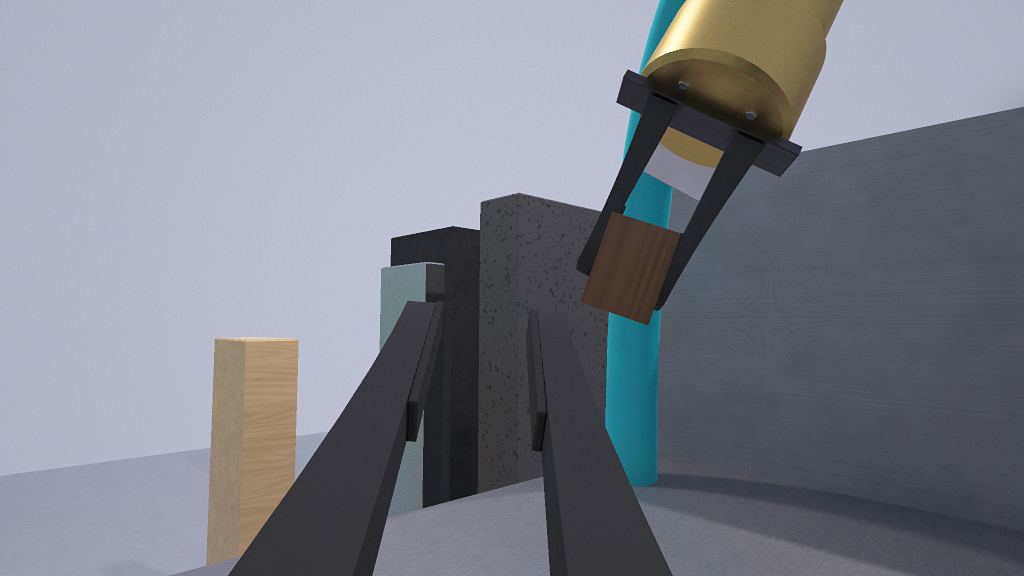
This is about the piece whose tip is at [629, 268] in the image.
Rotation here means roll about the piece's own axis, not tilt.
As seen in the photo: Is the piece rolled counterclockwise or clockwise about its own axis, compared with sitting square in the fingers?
Counterclockwise
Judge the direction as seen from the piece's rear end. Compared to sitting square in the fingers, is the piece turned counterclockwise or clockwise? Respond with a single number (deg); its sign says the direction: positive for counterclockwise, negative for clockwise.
-8
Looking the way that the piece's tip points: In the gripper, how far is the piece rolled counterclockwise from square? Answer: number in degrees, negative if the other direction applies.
-8
